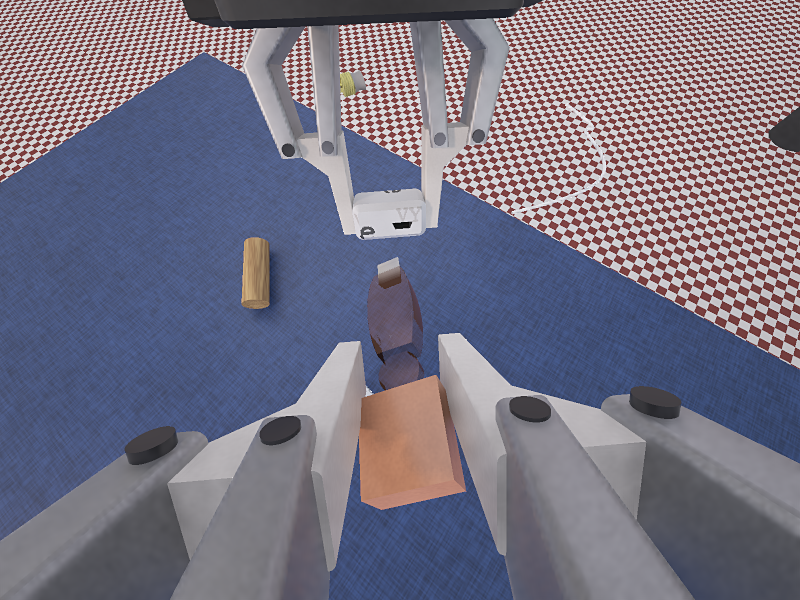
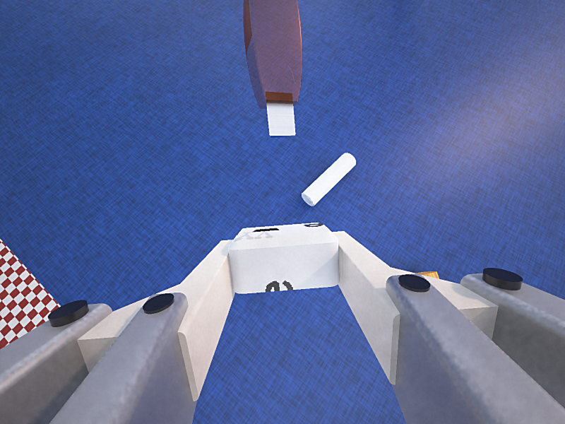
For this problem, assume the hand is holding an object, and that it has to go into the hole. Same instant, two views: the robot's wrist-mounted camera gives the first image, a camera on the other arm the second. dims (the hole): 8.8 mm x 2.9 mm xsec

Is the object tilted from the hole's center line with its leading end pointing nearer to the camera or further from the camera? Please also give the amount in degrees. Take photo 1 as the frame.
nearer, 0.4°

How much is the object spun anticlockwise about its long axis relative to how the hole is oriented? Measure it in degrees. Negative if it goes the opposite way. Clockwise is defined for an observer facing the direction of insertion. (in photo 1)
20.2

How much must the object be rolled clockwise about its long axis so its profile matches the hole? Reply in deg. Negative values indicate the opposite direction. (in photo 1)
20.2

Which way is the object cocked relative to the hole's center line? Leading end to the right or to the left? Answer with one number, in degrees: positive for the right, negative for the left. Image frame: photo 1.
-1.2

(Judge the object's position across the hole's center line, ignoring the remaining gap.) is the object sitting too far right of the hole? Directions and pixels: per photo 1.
no

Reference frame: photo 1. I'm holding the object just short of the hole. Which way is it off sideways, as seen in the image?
Left.

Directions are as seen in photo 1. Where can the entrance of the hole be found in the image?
(402, 225)

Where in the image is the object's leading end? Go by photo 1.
(389, 263)

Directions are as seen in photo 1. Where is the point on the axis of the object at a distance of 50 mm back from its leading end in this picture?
(401, 380)

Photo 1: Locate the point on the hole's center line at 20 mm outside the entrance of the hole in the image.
(406, 248)

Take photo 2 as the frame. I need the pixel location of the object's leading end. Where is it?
(281, 136)

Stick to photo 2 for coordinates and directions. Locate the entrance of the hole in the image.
(266, 229)

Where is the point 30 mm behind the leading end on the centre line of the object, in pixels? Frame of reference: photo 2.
(271, 25)

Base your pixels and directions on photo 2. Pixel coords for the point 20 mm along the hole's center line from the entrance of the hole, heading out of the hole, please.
(260, 168)

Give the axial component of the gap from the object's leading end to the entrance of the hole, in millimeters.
28.9 mm

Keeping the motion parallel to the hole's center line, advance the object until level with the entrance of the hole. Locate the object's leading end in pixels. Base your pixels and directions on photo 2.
(287, 227)

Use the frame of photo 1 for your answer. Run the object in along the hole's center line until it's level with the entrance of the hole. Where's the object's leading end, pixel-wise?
(386, 227)
